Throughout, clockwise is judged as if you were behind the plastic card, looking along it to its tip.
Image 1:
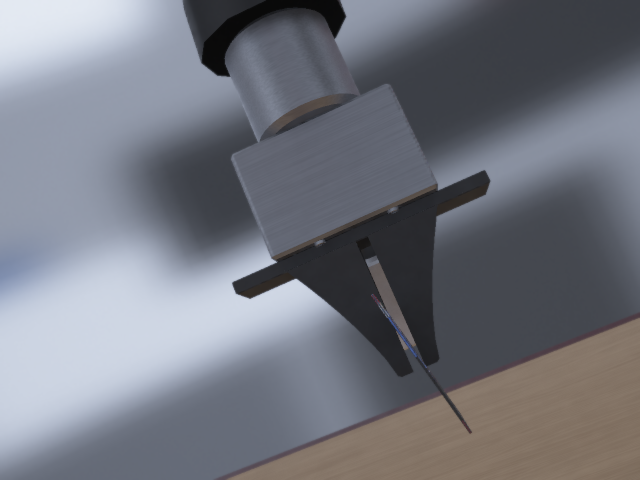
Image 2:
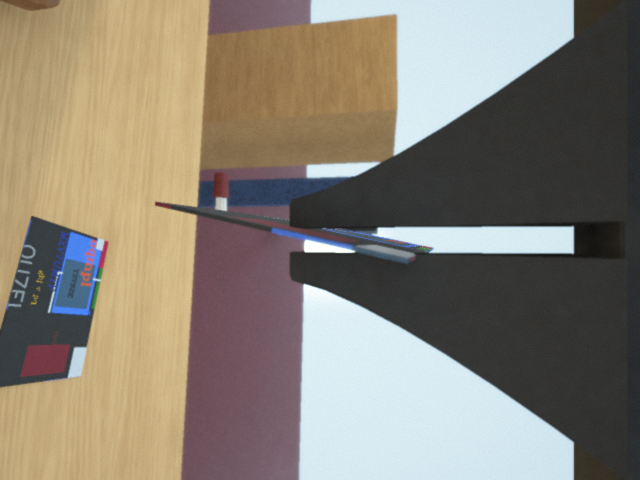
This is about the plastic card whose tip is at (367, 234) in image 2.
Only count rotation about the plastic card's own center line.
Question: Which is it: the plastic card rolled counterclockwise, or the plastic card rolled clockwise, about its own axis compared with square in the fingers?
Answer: clockwise
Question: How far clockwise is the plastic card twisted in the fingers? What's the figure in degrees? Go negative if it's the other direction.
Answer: +12
